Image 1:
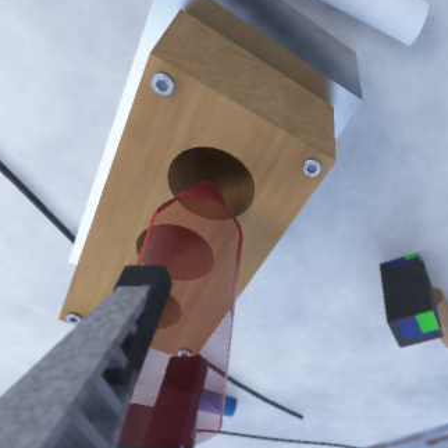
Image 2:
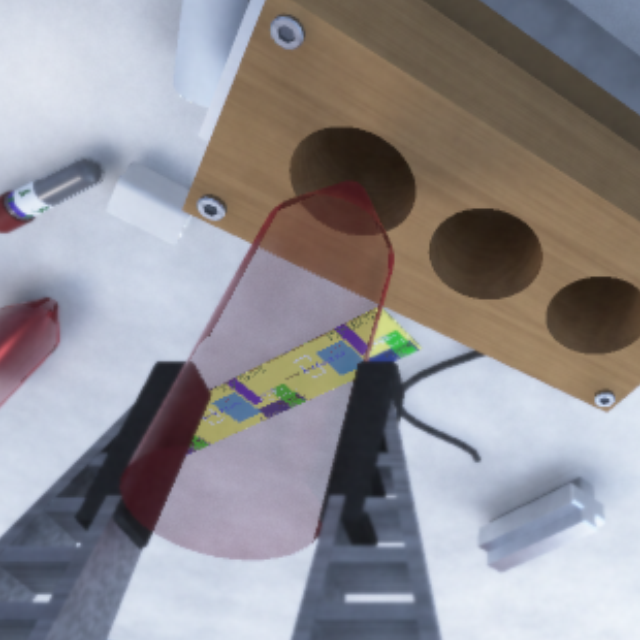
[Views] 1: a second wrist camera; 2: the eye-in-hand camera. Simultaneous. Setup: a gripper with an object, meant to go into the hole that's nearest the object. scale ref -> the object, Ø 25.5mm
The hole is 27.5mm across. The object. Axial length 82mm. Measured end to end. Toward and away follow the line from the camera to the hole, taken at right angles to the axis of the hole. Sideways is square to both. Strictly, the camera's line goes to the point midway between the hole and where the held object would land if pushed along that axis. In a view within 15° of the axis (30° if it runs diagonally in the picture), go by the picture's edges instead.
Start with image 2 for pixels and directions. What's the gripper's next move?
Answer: Tilt the object's tail end 2° away from the camera, pivoting on its tip. Shift the object 1.1 mm toward the camera. Then push it straight in.
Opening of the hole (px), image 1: [211, 185]
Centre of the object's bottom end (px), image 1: [207, 189]
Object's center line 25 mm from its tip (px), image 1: [196, 238]
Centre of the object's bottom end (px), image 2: [352, 193]
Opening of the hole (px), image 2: [353, 184]
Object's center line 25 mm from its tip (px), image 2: [326, 258]
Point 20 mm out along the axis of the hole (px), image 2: [333, 237]
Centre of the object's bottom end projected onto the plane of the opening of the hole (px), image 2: [353, 188]
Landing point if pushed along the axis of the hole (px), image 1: [208, 185]
